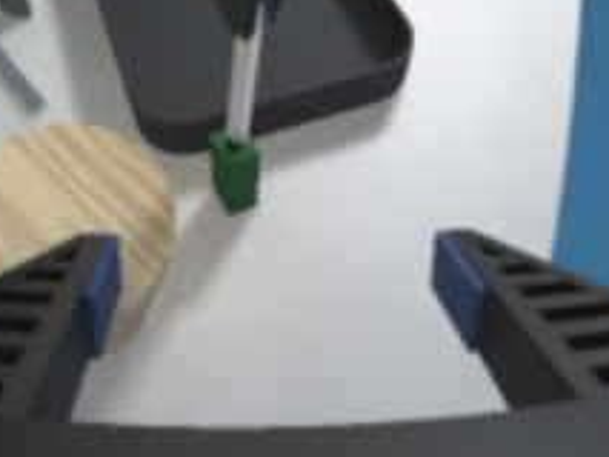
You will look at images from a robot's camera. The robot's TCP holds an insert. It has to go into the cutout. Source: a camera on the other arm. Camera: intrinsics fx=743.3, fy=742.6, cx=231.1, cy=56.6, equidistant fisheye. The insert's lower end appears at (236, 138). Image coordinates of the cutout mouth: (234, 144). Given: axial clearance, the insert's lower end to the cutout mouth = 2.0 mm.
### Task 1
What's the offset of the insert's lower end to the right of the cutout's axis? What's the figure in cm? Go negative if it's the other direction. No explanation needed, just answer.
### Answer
0.11
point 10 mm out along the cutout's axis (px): (234, 131)
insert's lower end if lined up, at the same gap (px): (234, 141)

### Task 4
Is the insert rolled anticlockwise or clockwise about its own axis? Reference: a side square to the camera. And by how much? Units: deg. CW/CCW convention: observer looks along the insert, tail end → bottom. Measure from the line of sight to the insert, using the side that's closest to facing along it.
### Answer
Unclear from this view: somewhere between 76 deg clockwise and 30 deg clockwise. A closer look or another angle would help.

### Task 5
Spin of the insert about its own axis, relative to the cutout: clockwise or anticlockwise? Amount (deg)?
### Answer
Hard to tell from this view: somewhere between 2 deg anticlockwise and 49 deg anticlockwise. A closer look or another angle would help.

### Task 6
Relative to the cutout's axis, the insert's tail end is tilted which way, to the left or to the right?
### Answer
right
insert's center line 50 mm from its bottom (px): (245, 62)
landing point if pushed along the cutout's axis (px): (236, 141)

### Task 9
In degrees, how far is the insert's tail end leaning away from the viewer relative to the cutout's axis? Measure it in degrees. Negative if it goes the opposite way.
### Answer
2

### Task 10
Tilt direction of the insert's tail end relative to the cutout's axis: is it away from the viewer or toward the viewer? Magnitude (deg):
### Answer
away, 2 deg
